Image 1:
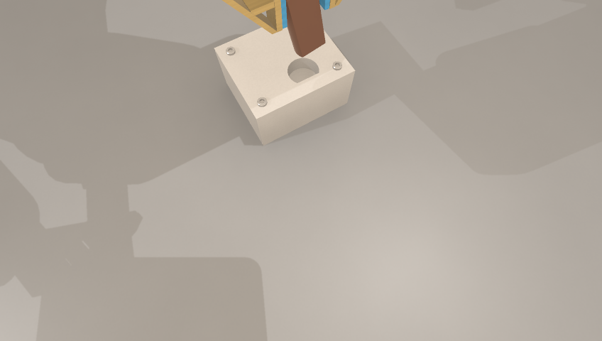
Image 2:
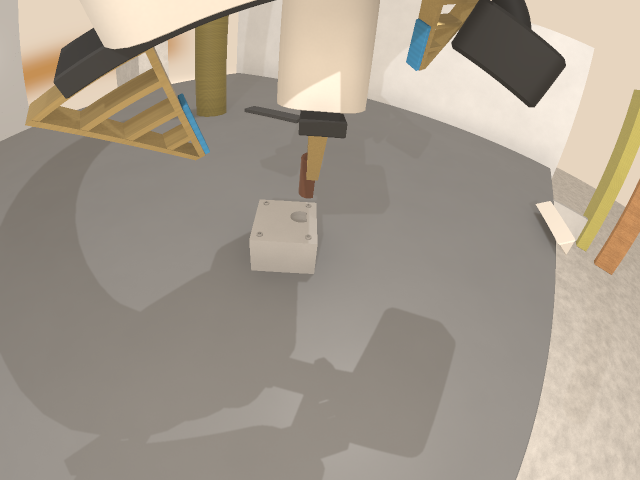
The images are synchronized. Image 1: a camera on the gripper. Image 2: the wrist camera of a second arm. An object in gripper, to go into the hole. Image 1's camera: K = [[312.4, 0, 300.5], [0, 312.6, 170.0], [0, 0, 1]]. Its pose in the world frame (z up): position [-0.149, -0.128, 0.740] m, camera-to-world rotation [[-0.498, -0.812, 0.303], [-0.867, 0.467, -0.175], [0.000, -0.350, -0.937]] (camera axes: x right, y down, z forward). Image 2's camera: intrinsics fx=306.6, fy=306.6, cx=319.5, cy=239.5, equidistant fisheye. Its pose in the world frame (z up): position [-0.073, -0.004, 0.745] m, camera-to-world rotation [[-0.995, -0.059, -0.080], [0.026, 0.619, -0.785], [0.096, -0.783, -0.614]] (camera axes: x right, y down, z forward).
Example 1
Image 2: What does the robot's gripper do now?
Swing the object's top 12° away from the camera, pivoting on its leading end. Move the object 3.4 mm left and 0.6 mm toward the camera. Then push it straight in.
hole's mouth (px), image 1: (303, 70)
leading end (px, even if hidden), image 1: (309, 45)
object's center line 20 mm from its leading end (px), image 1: (300, 3)
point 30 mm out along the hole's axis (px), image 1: (304, 11)
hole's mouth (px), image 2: (300, 216)
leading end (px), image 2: (307, 193)
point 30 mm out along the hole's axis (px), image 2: (303, 175)
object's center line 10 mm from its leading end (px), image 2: (308, 180)
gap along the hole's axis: 17.9 mm
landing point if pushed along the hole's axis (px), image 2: (305, 216)
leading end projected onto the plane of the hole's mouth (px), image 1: (308, 76)
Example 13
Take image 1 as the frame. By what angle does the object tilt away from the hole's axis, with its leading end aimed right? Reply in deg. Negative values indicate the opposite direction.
10
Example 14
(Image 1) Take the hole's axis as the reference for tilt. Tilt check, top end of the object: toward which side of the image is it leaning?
Left
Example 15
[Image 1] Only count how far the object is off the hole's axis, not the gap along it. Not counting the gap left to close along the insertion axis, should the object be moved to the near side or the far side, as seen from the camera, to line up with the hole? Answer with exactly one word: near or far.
far
